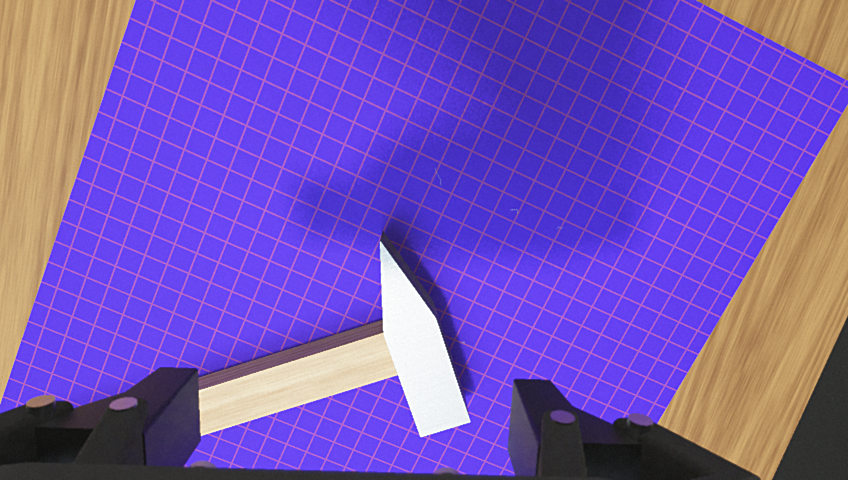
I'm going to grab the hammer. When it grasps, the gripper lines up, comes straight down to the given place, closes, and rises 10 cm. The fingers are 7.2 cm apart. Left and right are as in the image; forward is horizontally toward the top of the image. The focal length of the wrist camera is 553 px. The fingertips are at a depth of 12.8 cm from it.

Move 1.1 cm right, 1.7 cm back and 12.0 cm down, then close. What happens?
It's held firmly, and lifts cleanly.

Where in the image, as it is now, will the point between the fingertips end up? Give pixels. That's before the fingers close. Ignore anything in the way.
(407, 309)

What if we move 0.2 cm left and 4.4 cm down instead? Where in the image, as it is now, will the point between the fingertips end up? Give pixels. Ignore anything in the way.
(364, 337)

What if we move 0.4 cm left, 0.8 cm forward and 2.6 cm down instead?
(349, 336)

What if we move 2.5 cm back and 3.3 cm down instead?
(368, 428)

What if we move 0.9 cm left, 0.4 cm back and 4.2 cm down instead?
(341, 352)

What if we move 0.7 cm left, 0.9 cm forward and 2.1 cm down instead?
(337, 339)

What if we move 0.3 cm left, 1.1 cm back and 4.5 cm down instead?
(361, 368)
